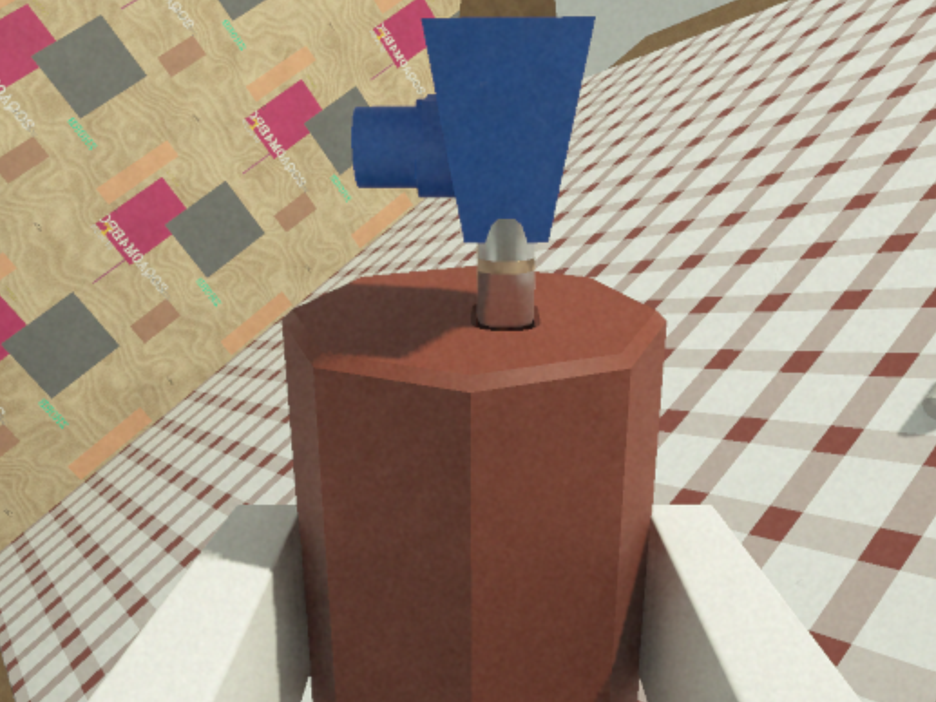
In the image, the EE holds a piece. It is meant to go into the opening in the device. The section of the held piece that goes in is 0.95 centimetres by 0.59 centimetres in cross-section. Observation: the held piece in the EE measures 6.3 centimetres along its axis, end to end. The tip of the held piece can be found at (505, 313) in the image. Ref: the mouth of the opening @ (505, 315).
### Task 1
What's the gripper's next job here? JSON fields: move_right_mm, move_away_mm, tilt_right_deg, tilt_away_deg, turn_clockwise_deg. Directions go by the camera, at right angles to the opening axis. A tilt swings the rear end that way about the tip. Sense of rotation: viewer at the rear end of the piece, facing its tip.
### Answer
{"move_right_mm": 0.0, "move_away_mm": 0.1, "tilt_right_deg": 0, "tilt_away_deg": 0, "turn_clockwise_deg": 0}
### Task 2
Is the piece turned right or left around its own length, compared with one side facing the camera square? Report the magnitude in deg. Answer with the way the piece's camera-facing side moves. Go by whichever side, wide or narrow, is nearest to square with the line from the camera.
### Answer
Right, 1°
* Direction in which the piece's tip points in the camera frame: [0.01, 0.94, 0.35]
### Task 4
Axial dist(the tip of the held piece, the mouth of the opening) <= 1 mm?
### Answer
Yes
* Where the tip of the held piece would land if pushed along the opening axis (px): (505, 315)
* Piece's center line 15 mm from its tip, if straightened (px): (506, 171)
